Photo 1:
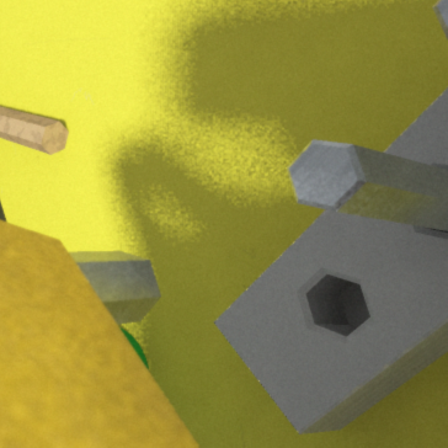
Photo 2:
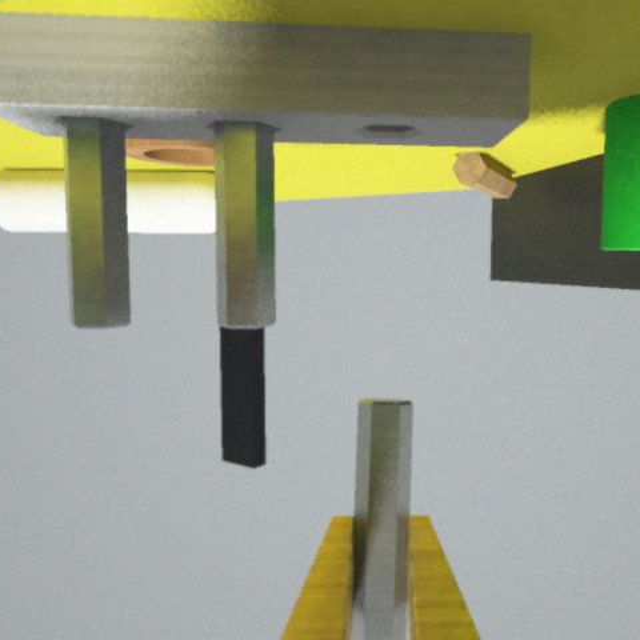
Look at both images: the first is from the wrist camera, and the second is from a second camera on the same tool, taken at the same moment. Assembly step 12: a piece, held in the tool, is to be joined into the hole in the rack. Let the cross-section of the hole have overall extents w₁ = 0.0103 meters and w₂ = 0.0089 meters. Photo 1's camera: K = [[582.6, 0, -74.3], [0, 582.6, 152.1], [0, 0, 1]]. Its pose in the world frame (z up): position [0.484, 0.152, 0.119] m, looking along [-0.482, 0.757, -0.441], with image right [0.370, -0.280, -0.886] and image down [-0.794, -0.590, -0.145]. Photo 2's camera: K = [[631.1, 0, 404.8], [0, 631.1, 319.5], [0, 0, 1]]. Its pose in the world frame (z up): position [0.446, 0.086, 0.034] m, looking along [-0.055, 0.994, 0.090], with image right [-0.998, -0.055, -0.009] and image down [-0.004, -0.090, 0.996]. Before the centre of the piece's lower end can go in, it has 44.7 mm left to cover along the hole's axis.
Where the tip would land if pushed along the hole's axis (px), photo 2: x=387, y=134
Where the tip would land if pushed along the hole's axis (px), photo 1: x=326, y=297
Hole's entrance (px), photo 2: x=388, y=132
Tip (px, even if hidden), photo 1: x=132, y=285
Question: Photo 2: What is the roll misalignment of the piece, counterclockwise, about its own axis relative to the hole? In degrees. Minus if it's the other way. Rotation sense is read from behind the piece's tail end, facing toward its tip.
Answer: 3
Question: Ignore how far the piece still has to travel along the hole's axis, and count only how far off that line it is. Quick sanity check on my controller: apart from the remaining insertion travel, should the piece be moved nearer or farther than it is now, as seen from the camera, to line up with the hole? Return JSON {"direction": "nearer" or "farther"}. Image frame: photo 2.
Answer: {"direction": "nearer"}
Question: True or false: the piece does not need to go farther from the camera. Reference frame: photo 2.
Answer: True
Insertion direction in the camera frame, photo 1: [0.89, 0.15, 0.44]
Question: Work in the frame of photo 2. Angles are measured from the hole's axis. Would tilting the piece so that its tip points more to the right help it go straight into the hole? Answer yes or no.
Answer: no
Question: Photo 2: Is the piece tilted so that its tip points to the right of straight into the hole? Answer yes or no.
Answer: yes
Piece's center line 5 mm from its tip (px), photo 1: x=108, y=286
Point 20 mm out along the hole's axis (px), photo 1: x=256, y=300
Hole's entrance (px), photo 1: x=333, y=304
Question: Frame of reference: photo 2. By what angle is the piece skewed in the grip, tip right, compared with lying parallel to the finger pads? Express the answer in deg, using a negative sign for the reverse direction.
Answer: 2
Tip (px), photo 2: x=385, y=399
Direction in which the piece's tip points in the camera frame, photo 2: [0.03, -1.00, 0.06]
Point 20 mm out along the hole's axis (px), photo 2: x=387, y=255
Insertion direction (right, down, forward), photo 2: [0.01, -1.00, -0.09]
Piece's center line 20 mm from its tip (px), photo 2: x=381, y=518
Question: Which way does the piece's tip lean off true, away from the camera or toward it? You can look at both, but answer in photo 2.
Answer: Away
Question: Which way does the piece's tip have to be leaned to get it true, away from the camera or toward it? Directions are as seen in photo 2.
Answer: Toward
